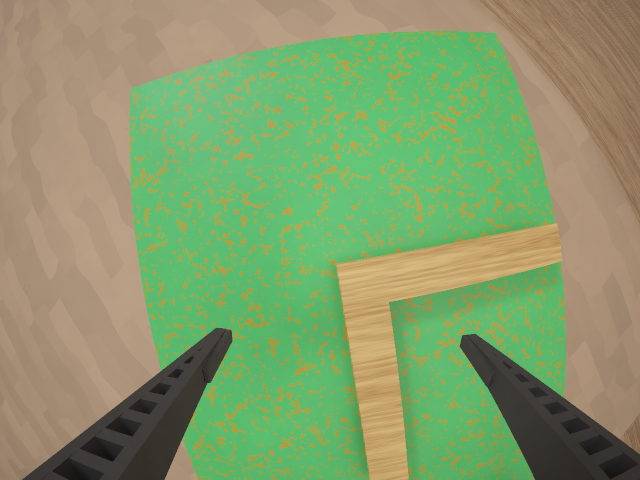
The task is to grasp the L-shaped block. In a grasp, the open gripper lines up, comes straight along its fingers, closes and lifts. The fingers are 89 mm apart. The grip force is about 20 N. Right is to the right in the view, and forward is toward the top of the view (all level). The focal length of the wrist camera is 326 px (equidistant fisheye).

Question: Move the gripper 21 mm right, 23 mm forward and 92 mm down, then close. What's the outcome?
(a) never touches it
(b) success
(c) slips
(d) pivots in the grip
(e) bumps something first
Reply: e

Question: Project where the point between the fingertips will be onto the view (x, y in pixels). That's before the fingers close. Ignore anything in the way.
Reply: (371, 268)
